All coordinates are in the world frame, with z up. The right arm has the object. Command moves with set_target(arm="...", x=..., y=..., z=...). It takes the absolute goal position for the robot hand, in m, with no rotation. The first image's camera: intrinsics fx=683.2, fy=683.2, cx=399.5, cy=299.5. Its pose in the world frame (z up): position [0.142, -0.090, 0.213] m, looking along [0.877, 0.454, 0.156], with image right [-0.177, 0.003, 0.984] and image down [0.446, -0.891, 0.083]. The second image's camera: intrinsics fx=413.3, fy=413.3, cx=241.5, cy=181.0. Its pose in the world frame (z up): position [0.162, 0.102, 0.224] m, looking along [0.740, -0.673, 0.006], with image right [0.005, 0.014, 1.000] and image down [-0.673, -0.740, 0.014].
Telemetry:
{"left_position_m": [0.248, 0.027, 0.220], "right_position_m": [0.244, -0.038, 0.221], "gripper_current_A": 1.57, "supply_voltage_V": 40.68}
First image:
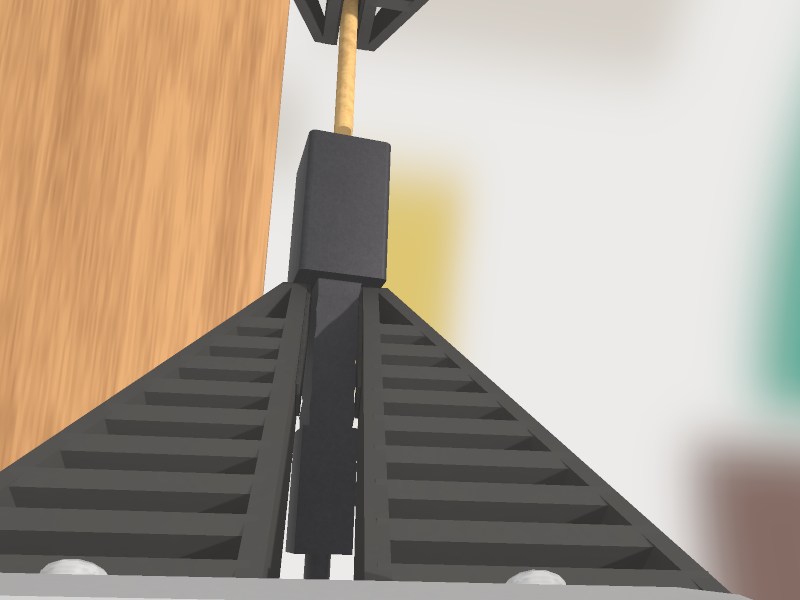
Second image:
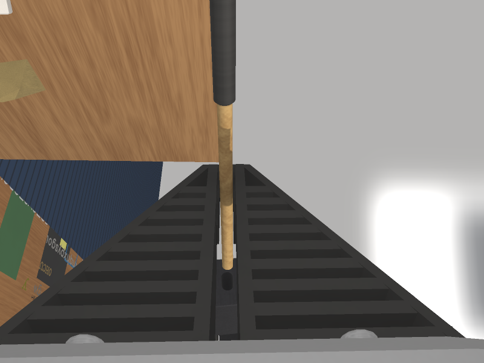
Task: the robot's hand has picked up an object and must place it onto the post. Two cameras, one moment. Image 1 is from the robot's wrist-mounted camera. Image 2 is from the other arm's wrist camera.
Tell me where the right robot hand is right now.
[0.244, -0.038, 0.221]
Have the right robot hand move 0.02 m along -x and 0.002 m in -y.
set_target(arm="right", x=0.224, y=-0.040, z=0.221)
